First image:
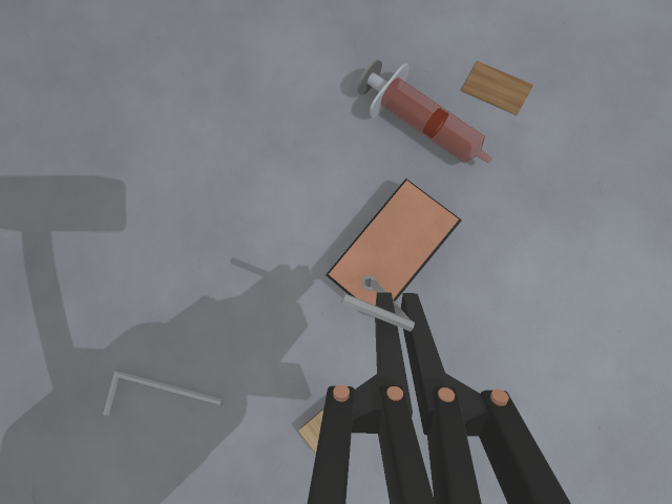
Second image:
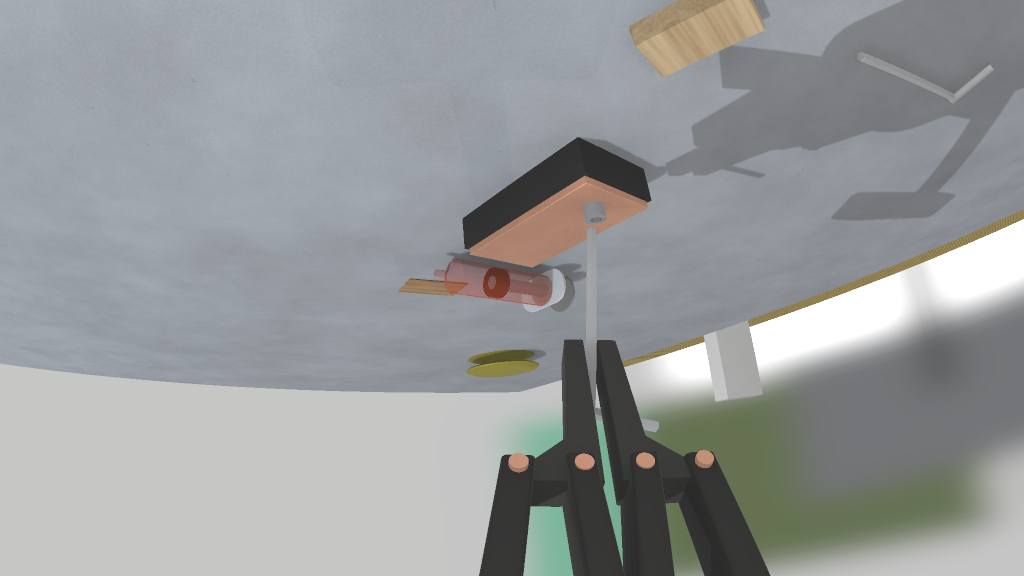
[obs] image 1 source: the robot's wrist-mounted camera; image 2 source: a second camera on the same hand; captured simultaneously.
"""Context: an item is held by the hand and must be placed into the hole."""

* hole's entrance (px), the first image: [369, 282]
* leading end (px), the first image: [373, 283]
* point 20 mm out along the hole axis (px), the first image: [367, 280]
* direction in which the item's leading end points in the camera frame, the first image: [-0.07, -0.13, 0.99]
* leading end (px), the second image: [591, 230]
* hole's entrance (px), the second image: [595, 219]
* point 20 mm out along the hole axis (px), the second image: [605, 270]
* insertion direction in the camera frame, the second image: [-0.10, -0.94, 0.32]
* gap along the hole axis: 4.4 mm
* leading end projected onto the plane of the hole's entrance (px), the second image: [589, 219]
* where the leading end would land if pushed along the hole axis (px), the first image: [373, 283]
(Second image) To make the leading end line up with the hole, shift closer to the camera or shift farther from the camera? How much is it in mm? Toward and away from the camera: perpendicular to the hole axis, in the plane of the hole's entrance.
farther, 1.0 mm
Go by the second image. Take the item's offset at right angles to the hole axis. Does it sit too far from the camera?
No.
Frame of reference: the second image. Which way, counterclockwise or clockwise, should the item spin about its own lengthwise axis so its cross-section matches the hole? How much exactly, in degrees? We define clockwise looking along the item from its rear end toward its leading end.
Hard to tell from this view: probably between 36 degrees clockwise and 2 degrees clockwise. I'd look again from closer, or from another side.
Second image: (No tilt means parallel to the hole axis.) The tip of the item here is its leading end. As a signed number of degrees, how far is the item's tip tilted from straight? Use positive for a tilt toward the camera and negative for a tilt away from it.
-17°
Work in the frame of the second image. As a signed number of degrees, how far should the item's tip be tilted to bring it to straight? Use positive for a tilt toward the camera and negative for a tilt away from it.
+17°
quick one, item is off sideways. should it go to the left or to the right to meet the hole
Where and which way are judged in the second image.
to the right
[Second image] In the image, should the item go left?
No
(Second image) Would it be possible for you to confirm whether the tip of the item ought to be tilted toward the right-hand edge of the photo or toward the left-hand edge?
It ought to be tilted toward the left-hand edge.
